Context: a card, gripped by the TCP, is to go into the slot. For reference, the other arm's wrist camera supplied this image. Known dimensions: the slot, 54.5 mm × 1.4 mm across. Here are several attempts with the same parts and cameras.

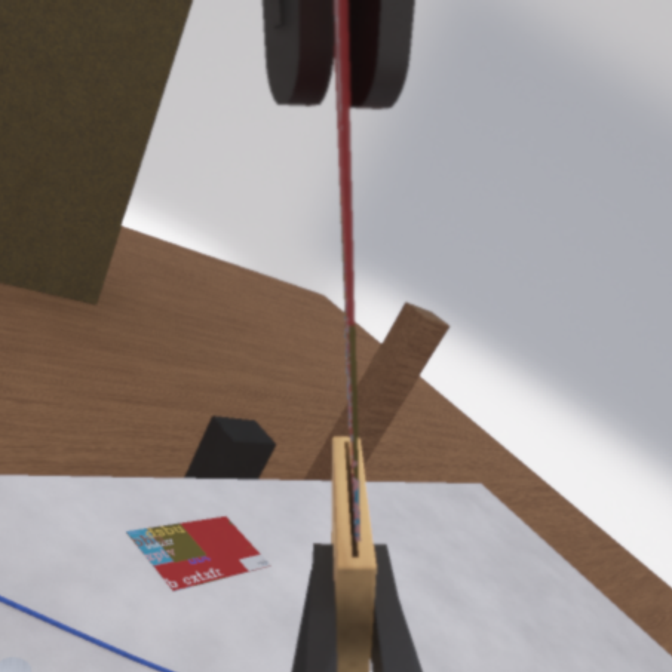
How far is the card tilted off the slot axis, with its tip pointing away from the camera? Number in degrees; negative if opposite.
17

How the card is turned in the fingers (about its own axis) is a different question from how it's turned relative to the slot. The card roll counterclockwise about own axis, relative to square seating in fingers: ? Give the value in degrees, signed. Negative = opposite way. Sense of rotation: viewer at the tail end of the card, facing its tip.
-23

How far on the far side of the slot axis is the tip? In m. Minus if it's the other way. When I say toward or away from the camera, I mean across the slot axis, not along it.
-0.0047

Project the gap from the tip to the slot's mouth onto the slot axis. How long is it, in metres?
0.0135 m

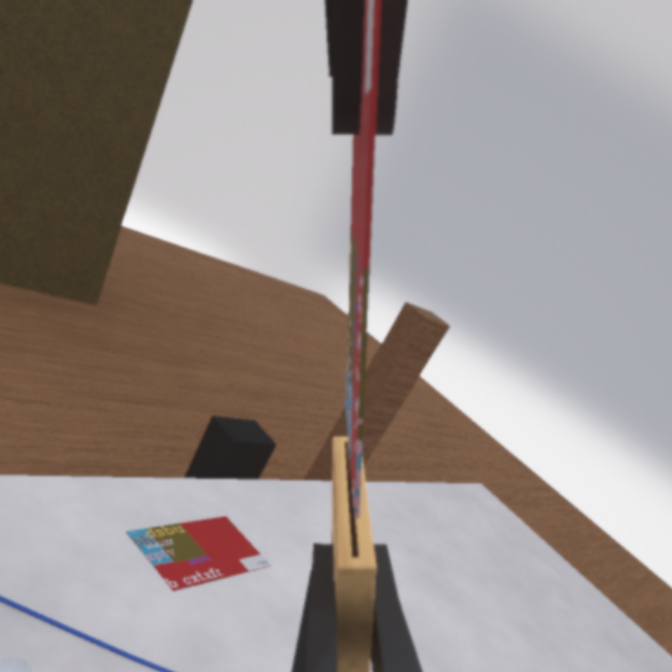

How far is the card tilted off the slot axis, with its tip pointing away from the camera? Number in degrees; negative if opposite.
0

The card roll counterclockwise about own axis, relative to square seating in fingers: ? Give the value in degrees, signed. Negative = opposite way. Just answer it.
0

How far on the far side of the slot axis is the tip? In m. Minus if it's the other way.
0.0000

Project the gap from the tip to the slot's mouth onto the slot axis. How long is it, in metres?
0.0082 m

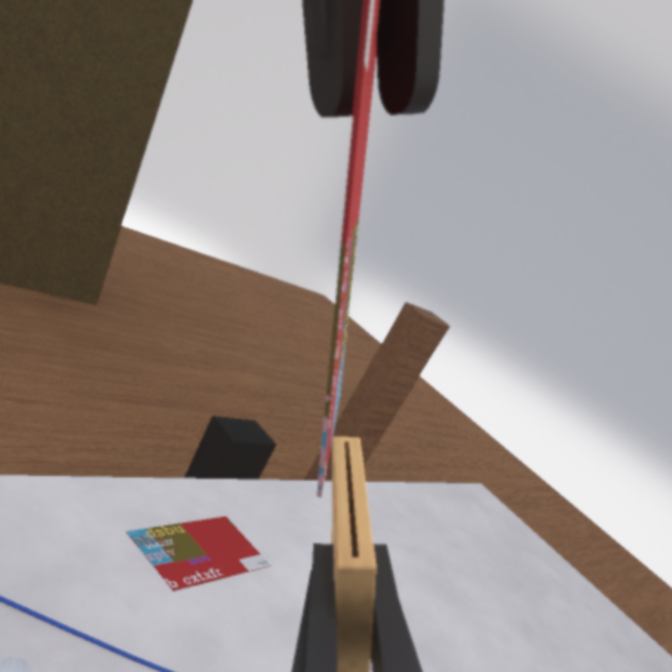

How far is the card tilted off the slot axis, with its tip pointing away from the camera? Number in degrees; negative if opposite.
0

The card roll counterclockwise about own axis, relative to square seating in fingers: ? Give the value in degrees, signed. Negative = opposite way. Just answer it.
-32

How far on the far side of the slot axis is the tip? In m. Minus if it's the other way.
0.0018

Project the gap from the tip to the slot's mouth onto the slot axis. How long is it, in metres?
0.0112 m

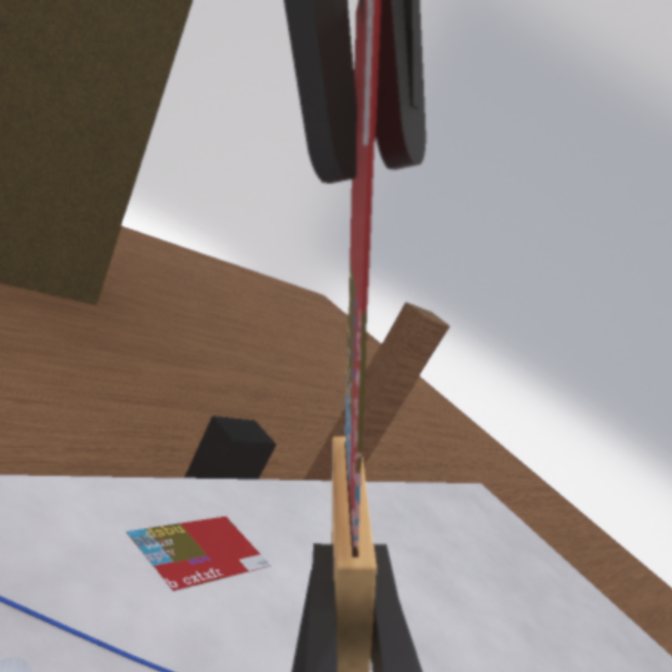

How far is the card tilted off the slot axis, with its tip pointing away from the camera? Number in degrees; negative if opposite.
0

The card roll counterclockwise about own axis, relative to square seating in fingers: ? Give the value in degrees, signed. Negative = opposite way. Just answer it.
26

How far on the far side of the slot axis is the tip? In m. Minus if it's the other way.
0.0001

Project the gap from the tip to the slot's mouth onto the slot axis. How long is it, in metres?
0.0021 m

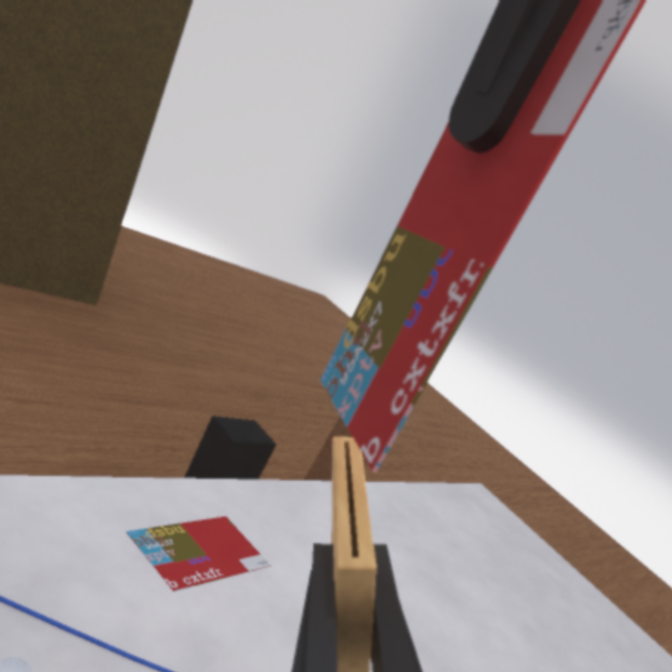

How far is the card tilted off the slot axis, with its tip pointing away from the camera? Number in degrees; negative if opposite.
-5

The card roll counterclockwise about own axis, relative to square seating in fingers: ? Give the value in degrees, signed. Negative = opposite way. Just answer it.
-24

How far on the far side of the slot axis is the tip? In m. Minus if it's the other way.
0.0139

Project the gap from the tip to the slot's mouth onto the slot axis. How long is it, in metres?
0.0111 m

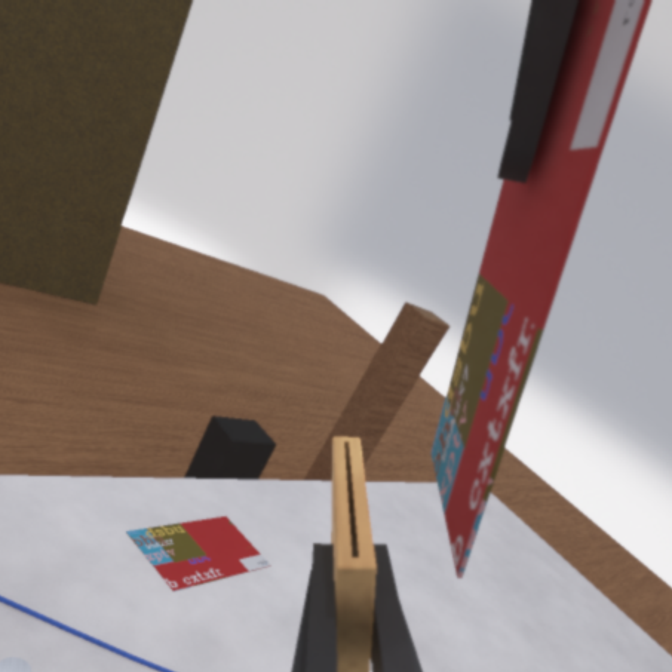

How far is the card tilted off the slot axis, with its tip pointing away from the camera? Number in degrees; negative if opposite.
-2

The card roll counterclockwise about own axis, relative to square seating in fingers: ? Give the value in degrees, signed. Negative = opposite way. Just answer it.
12

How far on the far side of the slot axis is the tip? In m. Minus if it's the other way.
-0.0080

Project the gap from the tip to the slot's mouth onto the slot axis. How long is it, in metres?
0.0021 m
